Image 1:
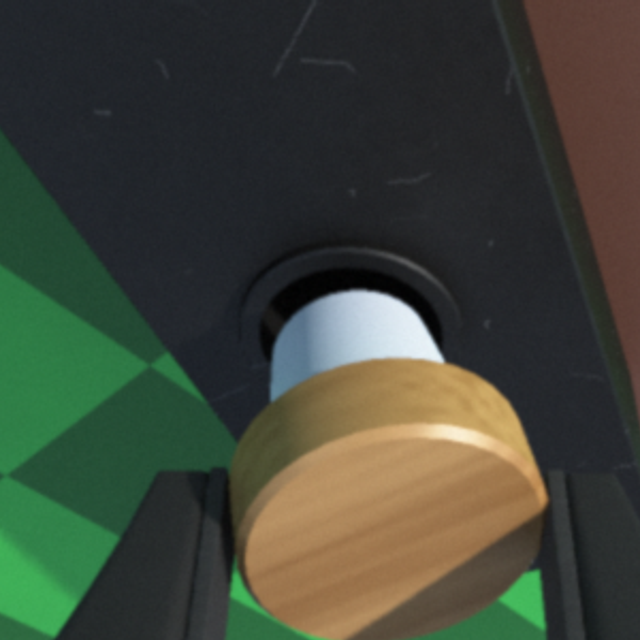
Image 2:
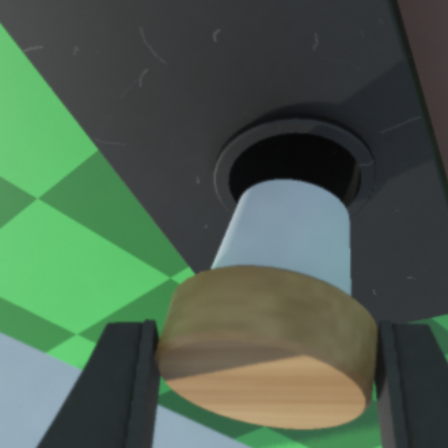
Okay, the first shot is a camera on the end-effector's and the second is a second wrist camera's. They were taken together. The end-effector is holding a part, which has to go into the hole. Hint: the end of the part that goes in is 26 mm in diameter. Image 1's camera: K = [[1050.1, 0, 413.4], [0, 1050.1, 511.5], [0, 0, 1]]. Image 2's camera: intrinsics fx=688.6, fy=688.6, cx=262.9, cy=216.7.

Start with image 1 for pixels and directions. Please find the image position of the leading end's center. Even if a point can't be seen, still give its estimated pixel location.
x=351, y=358
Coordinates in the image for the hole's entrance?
x=351, y=340
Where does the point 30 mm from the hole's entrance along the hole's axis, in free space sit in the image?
x=345, y=505
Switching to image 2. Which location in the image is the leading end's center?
x=293, y=215
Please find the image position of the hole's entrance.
x=294, y=183
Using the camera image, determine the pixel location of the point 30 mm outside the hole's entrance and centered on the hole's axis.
x=298, y=309
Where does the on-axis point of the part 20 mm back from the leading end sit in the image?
x=276, y=305
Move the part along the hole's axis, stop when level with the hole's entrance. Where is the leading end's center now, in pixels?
x=292, y=192
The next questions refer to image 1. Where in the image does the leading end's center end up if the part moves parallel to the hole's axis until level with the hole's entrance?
x=353, y=326
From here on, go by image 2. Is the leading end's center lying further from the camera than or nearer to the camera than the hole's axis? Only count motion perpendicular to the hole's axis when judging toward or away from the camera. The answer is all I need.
Further
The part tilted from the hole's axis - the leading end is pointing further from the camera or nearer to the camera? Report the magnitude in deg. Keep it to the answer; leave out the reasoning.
5.5 degrees nearer
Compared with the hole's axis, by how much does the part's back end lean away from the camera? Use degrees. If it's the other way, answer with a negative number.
+5.5
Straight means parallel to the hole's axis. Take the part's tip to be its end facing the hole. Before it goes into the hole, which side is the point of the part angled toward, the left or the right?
It's angled toward the right.
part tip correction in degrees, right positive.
-10.1
